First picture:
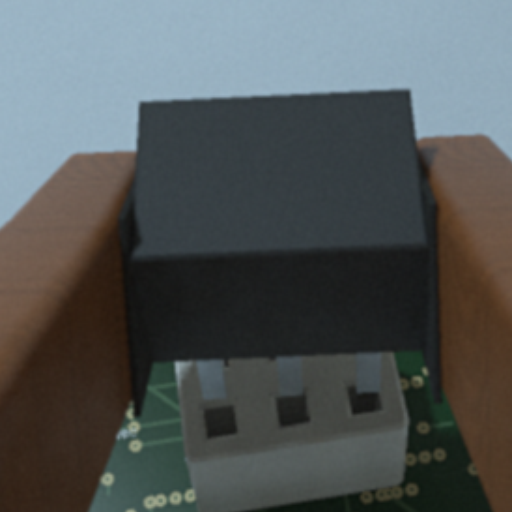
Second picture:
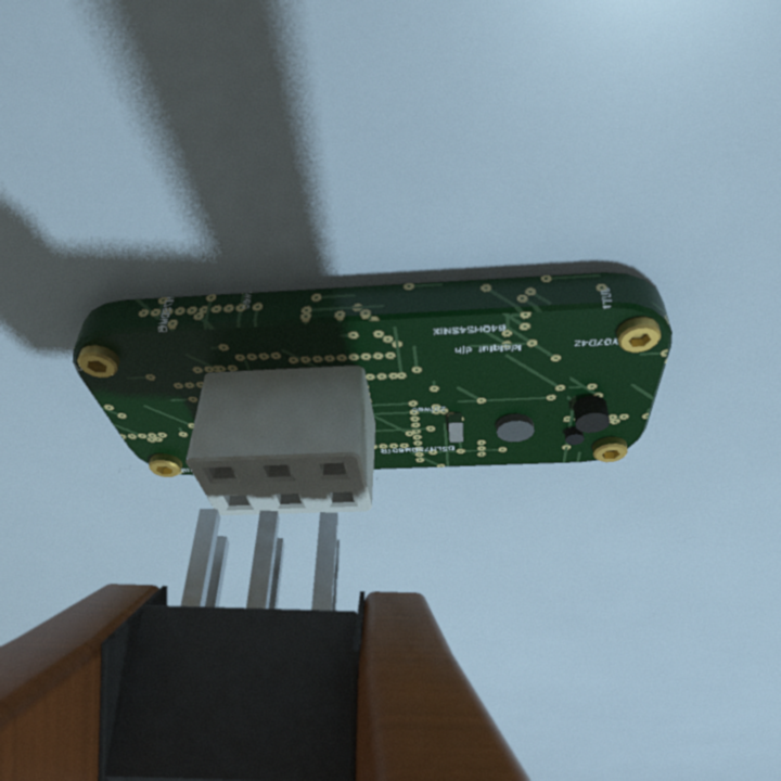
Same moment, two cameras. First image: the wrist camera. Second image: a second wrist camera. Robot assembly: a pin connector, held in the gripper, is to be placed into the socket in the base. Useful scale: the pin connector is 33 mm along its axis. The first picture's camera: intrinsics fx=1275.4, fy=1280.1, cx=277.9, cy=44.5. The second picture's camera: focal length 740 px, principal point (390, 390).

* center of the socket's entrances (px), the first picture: (286, 374)
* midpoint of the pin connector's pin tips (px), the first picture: (290, 350)
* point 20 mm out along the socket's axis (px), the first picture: (279, 281)
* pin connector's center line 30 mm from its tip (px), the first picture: (278, 189)
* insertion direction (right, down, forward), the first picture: [0.04, 0.66, 0.75]
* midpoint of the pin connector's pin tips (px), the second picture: (272, 528)
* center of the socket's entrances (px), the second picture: (282, 487)
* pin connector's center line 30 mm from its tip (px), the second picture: (242, 766)
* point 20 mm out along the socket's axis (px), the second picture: (265, 623)
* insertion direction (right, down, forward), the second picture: [0.02, -0.79, 0.61]
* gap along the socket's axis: 6.8 mm
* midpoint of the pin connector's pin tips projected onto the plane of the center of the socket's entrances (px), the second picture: (278, 485)
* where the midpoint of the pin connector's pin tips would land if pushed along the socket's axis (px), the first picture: (292, 379)
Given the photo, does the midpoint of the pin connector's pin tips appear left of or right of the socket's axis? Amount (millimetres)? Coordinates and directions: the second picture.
left, 0.7 mm
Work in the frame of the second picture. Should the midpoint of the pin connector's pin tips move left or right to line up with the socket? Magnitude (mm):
right, 0.7 mm
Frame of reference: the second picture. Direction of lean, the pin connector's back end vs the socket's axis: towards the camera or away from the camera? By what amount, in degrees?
0.0 degrees
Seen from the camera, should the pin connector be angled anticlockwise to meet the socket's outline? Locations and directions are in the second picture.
Yes
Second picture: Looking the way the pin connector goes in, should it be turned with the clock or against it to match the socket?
Against it
